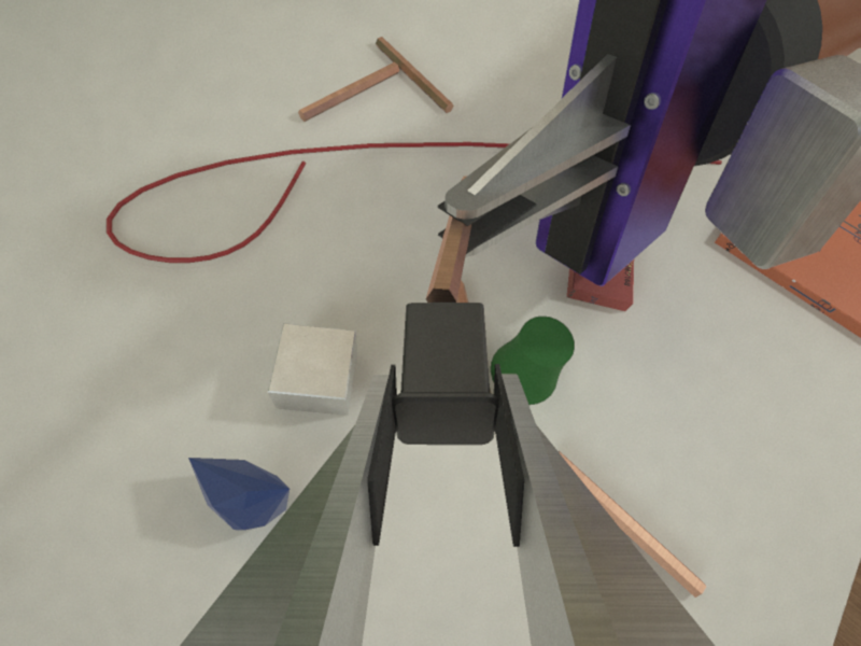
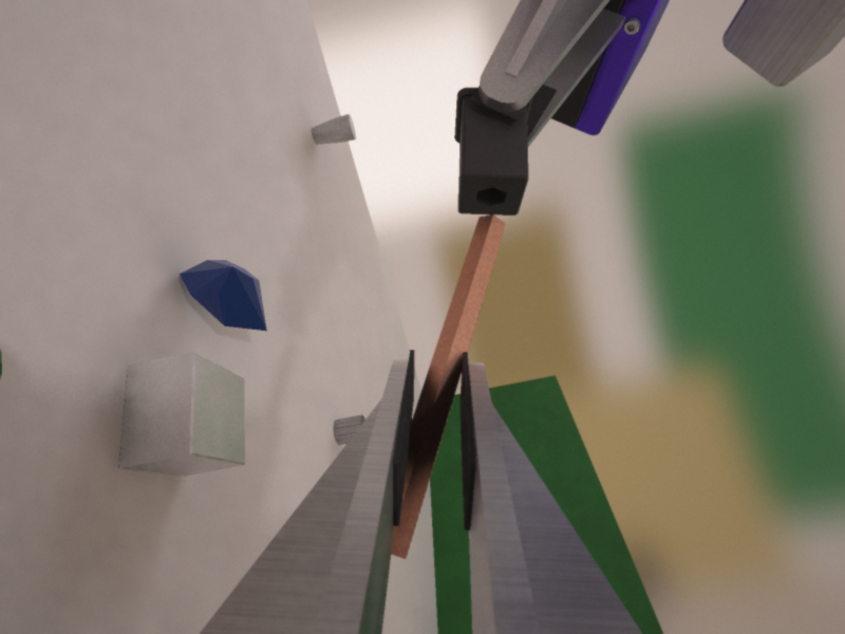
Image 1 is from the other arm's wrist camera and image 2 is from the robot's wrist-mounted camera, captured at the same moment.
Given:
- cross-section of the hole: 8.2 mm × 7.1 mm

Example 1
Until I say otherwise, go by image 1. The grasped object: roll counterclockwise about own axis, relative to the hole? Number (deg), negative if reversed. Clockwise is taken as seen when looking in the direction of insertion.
0
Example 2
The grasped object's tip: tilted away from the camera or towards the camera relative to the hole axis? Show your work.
Tip at (441,300)
30 mm back along its center line: (454,242)
If it were straight, that would be at (441,218)
The difference has a component of 21.2 px away from the camera
At about 2.82 px/mm, that's 21.2 / 2.82 = 7.5 mm
Its tail end leans asin(7.5 / 30) = 14° that way, so its tip points towards the camera
=> towards
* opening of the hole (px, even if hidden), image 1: (444,324)
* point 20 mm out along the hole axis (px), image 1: (444,262)
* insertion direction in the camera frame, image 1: [-0.01, 0.77, -0.63]
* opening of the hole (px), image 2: (491,197)
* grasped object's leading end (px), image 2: (491,224)
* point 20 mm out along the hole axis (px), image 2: (490,271)
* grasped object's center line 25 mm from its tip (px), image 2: (463,312)
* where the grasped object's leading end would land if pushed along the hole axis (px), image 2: (491,199)
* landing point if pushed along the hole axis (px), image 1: (441,324)
